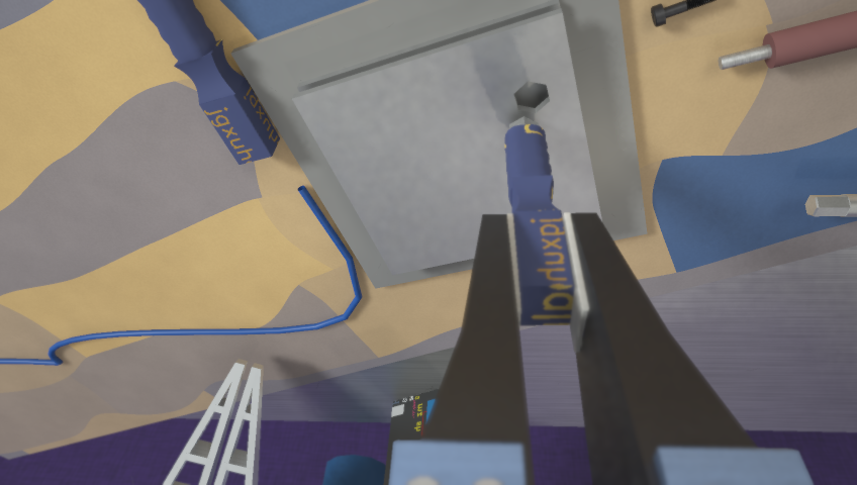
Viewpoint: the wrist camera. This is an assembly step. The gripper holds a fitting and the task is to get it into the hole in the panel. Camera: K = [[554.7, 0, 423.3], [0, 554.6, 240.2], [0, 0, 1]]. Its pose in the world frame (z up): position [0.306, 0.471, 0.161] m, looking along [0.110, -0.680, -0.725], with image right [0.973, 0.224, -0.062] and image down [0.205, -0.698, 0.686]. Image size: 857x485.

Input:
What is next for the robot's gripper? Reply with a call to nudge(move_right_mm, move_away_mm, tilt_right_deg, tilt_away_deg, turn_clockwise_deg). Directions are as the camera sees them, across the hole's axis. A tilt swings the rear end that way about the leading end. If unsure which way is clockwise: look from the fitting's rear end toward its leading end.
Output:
nudge(3.7, -8.7, 0, 0, -14)

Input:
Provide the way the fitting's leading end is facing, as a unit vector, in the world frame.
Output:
[0.00, 0.00, -1.00]

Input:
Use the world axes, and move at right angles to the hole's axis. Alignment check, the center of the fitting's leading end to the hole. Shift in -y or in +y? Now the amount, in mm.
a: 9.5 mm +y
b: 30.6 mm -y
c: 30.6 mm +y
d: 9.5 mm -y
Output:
a
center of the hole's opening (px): (531, 97)
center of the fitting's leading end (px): (523, 130)
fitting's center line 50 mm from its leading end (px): (537, 245)
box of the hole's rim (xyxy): [514, 81, 549, 112]
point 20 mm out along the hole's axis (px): (537, 135)
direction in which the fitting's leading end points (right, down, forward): [0.06, -0.69, 0.72]
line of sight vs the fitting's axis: 33 degrees
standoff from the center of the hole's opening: 2.6 mm
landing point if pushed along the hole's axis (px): (522, 125)
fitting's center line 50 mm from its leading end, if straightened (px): (538, 245)
